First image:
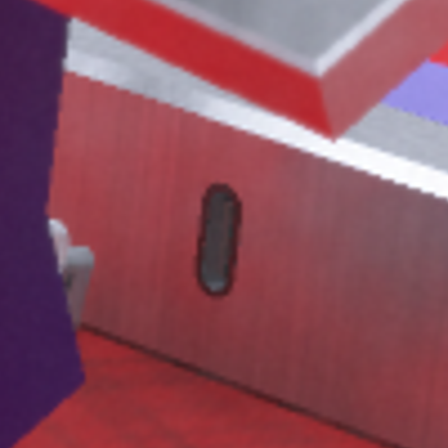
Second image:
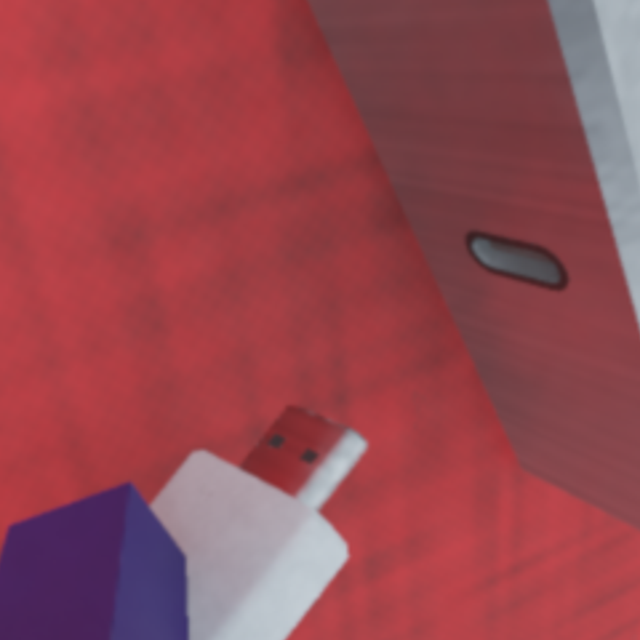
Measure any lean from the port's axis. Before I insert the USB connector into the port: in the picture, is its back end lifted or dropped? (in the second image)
Dropped
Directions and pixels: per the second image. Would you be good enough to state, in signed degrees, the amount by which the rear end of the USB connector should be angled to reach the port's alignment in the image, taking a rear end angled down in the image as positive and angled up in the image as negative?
-9°
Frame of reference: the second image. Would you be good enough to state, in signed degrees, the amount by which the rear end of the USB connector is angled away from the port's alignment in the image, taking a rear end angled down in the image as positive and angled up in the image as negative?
+9°
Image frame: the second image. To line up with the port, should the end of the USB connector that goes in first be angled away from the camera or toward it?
toward
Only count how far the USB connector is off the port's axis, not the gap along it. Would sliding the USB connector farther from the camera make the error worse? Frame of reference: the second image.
Yes
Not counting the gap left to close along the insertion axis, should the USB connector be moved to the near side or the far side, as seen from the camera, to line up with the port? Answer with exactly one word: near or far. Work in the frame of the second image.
near
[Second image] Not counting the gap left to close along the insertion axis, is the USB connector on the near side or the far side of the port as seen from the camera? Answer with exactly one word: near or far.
far
